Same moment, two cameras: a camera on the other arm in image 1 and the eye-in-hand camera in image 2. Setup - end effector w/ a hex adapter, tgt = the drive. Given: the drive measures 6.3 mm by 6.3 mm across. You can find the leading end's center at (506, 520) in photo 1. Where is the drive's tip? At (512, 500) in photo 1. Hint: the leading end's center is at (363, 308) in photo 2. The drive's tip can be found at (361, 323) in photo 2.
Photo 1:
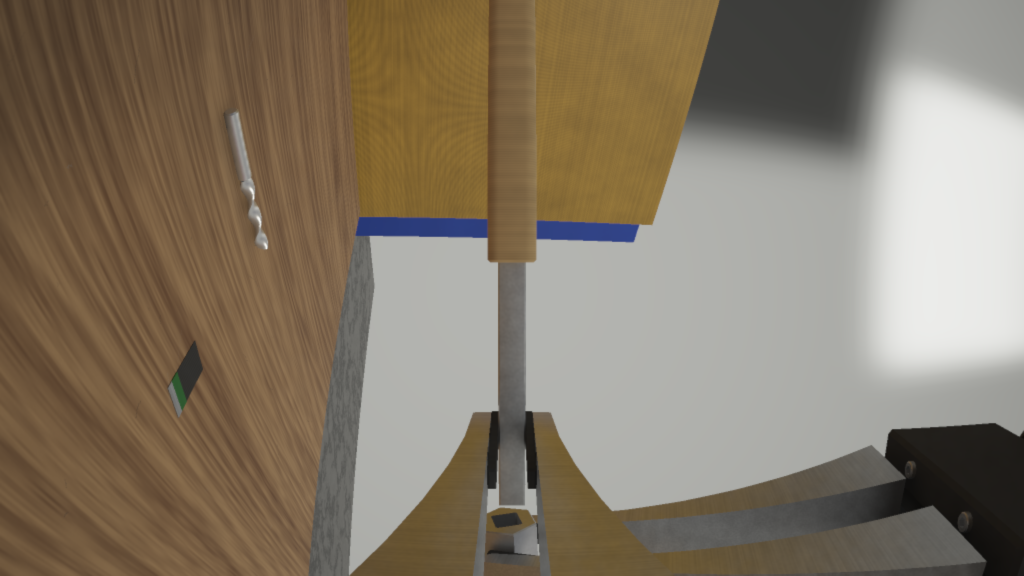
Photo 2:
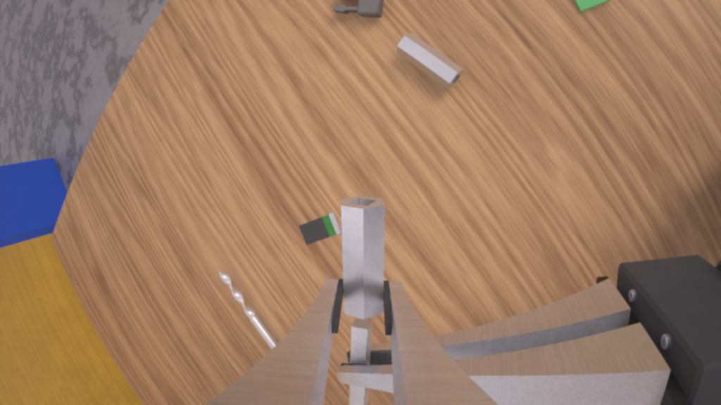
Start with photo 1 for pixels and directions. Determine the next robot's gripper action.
Swing the hex adapter's tail end 3° to the left, pivoting on its leading end. Turn it 13° anticlockwise, as seen from its tail end. Shift the hex adapter 1 mm to the right. Then push it straight on.
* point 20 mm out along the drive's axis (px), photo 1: (512, 567)
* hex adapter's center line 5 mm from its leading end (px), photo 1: (507, 536)
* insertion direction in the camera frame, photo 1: [0.00, -1.00, -0.06]
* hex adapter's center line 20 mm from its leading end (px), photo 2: (363, 257)
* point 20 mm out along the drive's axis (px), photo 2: (363, 273)
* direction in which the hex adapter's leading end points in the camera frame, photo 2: [0.01, 0.96, 0.28]
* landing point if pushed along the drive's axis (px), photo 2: (362, 321)
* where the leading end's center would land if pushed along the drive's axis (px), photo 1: (506, 500)
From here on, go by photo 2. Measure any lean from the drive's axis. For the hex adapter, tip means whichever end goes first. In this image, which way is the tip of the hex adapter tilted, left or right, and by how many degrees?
Right, 2 degrees
